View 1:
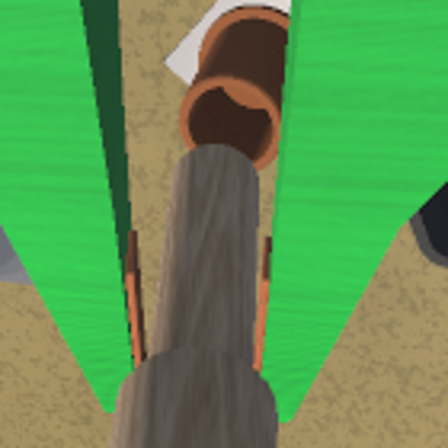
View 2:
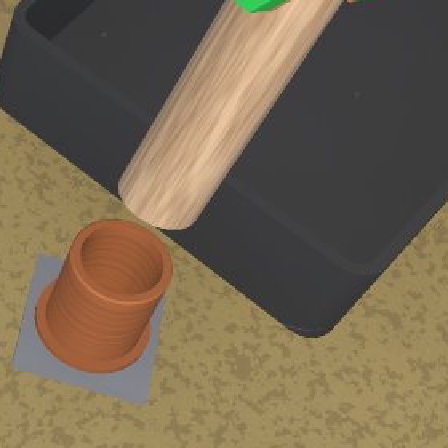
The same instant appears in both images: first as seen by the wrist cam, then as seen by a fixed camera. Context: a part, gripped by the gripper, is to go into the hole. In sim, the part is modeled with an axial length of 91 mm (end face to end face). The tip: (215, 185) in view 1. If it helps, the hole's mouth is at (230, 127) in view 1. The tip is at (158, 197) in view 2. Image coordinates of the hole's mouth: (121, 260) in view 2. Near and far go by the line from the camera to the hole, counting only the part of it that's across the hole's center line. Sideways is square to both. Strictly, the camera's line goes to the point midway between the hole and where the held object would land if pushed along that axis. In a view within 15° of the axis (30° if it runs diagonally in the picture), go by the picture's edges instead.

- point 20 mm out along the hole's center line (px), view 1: (204, 184)
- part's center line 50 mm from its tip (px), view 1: (201, 349)
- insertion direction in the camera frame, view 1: [0.25, -0.71, 0.66]
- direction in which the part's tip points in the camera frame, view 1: [0.05, -0.69, 0.72]
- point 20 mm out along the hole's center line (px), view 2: (149, 202)
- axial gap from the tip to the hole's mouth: 20 mm
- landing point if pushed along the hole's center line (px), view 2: (130, 256)
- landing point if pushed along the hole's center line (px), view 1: (241, 127)
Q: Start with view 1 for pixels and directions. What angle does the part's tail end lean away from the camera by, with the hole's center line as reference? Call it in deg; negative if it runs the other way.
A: -7.3
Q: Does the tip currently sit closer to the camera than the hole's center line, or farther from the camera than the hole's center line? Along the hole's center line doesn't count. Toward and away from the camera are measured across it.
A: closer
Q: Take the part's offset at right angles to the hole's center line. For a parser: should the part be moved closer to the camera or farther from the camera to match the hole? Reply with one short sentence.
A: It should be moved farther from the camera.
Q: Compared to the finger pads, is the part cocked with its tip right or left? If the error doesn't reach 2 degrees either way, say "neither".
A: neither
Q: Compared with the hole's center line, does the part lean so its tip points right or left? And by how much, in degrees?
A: left, 9.5 degrees
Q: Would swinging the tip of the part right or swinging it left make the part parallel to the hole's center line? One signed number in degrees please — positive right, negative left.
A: 9.5
